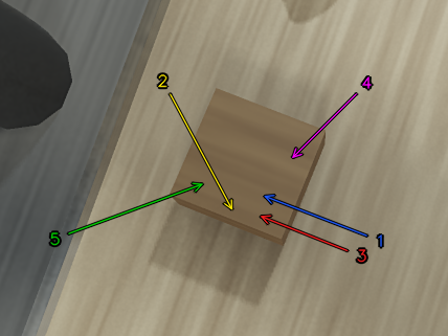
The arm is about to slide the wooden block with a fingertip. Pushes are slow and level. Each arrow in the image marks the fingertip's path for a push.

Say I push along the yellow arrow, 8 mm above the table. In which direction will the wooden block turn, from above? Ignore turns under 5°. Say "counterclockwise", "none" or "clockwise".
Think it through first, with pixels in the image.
The push goes from (170, 94) to (231, 208).
In the image, it goes mostly down.
The center of mass is at (250, 168).
The push's line passes left of the center of mass.
Pushing down, left of the center of mass, turns it counterclockwise.
Answer: counterclockwise
